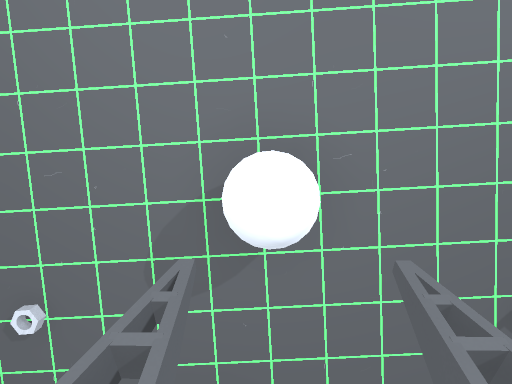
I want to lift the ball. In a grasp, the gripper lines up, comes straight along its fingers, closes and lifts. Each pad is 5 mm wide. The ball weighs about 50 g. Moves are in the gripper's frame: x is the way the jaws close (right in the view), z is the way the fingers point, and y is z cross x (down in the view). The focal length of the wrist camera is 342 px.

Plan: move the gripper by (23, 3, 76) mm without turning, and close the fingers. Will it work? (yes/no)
no
